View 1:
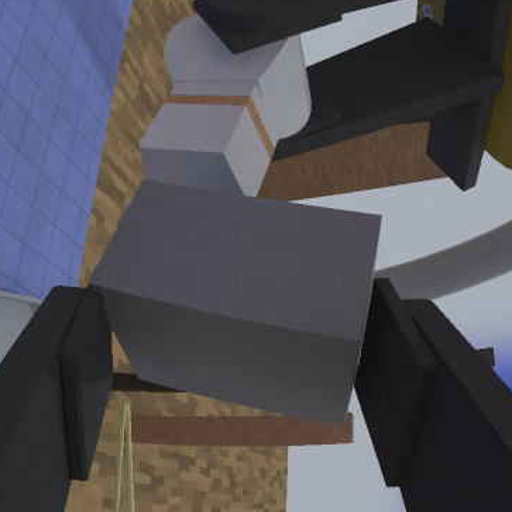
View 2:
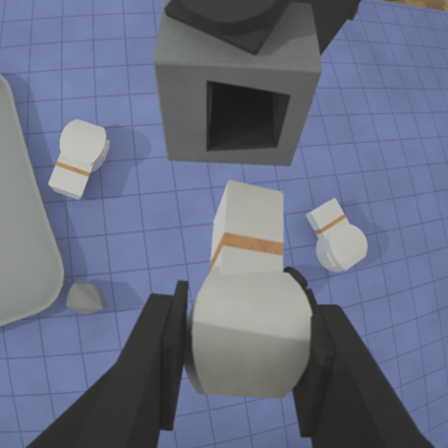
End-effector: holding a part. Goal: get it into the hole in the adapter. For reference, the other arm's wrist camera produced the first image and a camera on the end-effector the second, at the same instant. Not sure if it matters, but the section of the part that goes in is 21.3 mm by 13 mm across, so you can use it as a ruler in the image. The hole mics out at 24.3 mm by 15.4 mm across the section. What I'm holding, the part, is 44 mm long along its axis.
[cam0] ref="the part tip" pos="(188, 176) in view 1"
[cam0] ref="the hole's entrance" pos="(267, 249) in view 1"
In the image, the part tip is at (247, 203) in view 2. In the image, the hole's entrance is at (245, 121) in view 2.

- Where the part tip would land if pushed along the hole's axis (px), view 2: (247, 162)
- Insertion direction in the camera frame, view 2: [0.05, -0.87, 0.50]

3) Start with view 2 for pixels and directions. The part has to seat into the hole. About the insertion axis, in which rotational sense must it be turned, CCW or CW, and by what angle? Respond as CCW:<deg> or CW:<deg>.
CCW:7

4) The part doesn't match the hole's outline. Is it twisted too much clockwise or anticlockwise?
clockwise
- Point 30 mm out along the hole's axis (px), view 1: (306, 125)
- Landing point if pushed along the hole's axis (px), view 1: (166, 224)

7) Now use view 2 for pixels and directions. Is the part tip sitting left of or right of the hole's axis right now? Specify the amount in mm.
0.6 mm right

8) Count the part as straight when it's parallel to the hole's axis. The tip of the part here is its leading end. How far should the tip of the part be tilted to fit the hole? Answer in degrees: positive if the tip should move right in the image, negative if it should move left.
-2°

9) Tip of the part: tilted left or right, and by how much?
Right by 2°

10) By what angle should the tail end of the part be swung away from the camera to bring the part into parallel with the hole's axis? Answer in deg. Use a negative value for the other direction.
+1

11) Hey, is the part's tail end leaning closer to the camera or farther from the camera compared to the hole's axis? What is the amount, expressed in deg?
1 degree closer
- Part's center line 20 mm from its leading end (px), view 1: (224, 106)
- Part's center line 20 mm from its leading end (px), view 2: (243, 285)
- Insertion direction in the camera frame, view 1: [-0.31, 0.64, -0.70]

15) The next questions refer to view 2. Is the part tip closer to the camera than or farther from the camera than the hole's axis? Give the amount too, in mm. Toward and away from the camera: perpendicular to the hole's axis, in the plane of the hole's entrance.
17.1 mm farther
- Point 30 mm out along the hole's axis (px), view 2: (243, 257)

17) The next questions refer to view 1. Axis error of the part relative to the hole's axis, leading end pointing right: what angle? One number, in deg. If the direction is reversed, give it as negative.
-1
